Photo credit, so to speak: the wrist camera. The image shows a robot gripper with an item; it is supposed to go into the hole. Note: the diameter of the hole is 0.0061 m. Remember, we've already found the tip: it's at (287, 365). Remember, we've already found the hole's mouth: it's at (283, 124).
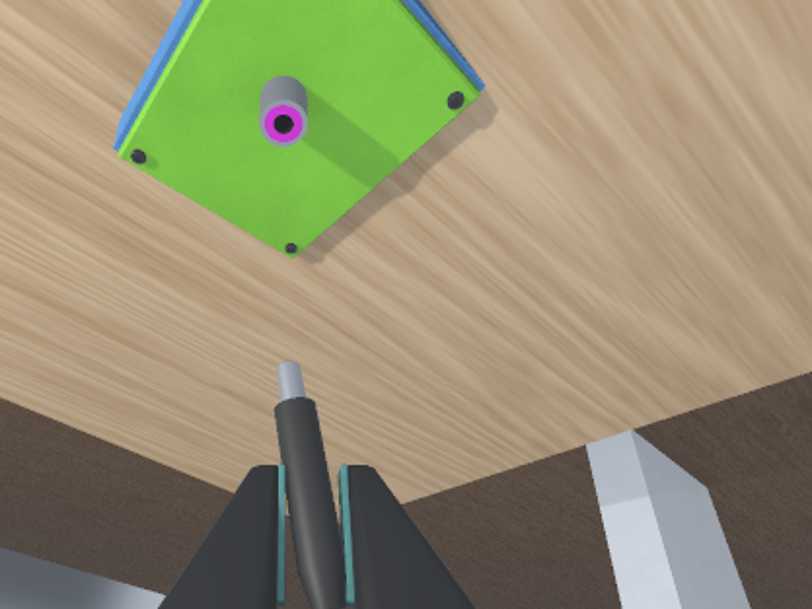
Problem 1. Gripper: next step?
Tilt the item's back end 8° left, pivoting on its tip. Shift the item 1 mm left and 3 mm closer to the camera. Then push it straight in.
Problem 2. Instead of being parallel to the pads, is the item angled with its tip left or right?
Left
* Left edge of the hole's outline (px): (273, 124)
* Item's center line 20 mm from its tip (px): (301, 445)
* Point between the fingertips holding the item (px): (312, 469)
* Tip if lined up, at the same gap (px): (281, 358)
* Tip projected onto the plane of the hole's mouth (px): (287, 133)
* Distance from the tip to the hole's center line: 3 mm
